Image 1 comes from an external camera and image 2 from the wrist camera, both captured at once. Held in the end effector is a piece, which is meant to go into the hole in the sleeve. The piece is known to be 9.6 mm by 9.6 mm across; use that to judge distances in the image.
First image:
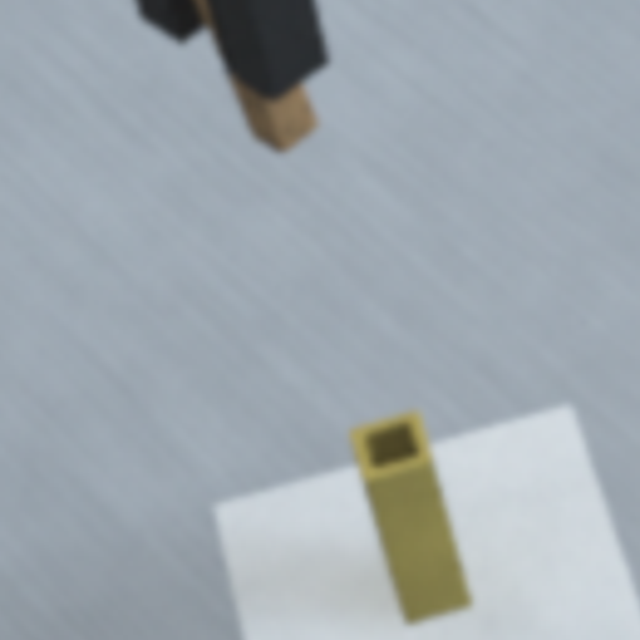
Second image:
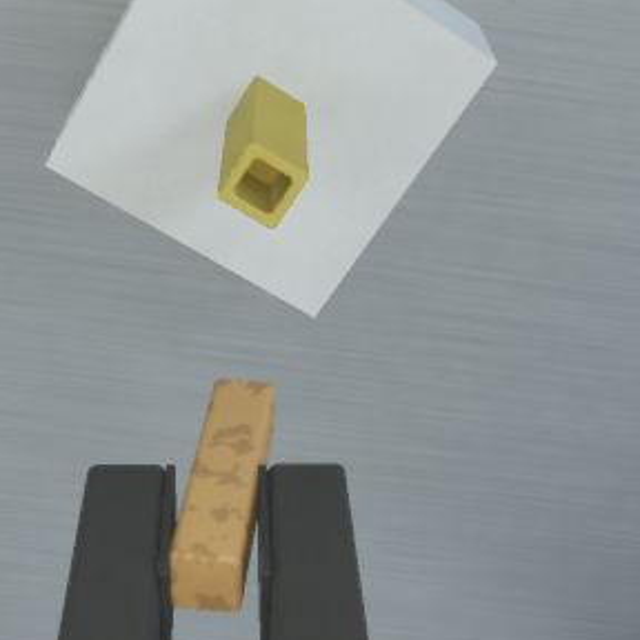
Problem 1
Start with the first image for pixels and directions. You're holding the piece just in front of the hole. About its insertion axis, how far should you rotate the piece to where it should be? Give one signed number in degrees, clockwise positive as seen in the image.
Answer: +31°

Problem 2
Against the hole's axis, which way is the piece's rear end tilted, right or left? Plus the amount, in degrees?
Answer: left, 5 degrees

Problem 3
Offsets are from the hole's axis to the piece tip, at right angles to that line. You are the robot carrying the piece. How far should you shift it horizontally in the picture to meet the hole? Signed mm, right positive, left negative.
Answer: +2.5 mm

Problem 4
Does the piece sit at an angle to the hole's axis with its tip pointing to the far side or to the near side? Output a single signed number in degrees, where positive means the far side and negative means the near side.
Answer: -4
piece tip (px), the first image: (286, 132)
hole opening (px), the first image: (390, 444)
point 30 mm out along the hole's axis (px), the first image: (361, 344)
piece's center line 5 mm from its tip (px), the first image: (278, 112)
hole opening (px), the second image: (262, 187)
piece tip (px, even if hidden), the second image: (244, 404)
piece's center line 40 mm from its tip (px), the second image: (207, 569)
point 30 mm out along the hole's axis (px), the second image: (260, 244)
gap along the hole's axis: 87.5 mm
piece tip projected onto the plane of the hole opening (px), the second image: (255, 195)
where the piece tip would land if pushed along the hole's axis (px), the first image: (378, 446)
